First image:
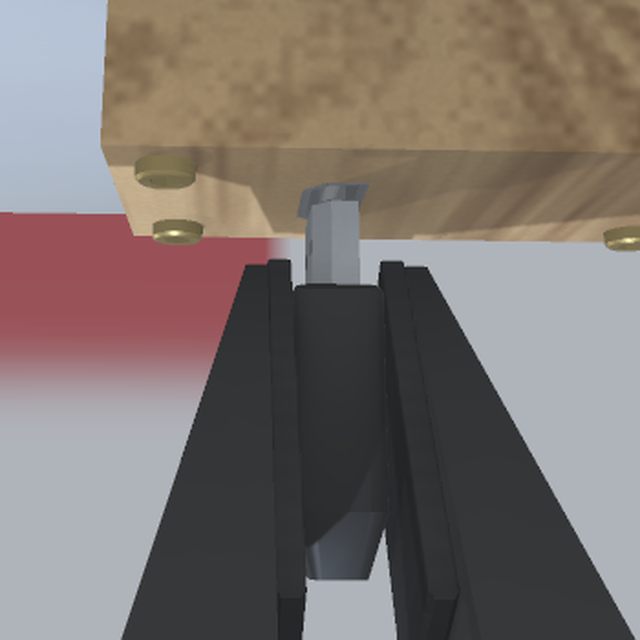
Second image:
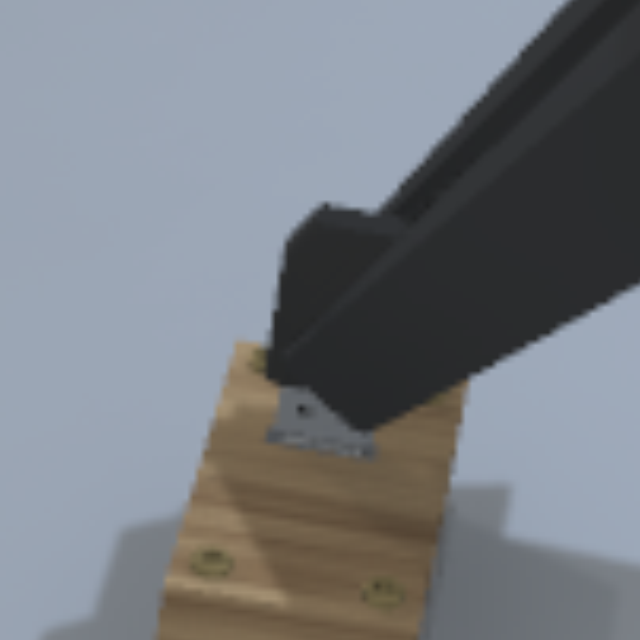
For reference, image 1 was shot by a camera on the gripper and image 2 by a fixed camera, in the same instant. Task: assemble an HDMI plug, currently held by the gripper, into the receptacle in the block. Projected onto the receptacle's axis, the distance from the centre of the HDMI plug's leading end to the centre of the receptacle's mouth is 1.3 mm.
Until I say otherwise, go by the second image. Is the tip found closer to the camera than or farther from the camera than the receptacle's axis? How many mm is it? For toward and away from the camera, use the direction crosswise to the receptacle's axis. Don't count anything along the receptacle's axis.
0.1 mm farther

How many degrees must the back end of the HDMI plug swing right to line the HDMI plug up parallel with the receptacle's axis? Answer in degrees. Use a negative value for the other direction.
-0.2

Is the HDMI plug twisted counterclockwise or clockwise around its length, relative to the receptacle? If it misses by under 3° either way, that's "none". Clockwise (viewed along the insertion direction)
none
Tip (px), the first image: (329,216)
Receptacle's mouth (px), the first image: (330,203)
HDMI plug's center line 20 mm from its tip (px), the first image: (332,409)
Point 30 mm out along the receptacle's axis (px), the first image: (333,500)
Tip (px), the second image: (324,431)
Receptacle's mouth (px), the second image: (322,439)
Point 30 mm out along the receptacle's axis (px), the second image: (352,262)
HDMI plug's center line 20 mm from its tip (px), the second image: (344,314)
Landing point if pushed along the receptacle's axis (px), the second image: (322,439)
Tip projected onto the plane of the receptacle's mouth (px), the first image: (329,203)
